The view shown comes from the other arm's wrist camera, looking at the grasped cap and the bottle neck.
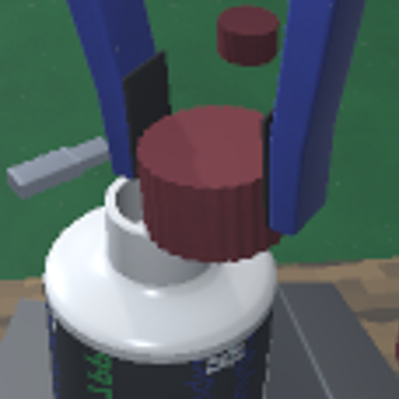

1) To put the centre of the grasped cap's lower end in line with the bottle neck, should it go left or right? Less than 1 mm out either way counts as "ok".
Left

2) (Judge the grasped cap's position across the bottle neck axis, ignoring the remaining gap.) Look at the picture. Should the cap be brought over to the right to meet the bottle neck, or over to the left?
left

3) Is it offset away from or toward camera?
Toward

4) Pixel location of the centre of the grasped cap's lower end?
x=217, y=217

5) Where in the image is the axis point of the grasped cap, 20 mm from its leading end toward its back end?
x=213, y=145

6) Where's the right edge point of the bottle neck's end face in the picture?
x=215, y=201

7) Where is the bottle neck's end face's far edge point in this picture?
x=163, y=166

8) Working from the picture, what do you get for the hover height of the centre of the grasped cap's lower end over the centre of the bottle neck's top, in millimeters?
4.0 mm

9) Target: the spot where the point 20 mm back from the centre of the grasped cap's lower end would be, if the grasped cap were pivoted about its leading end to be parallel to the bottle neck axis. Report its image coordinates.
x=220, y=148

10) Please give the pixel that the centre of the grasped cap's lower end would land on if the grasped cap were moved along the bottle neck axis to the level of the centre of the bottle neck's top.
x=216, y=230
